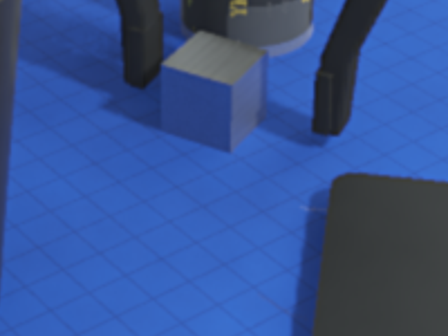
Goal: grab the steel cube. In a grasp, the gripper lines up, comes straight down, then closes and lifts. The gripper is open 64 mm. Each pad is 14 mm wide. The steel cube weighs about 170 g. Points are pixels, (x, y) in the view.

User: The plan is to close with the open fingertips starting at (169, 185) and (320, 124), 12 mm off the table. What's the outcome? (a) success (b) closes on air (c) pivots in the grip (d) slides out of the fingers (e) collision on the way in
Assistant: b
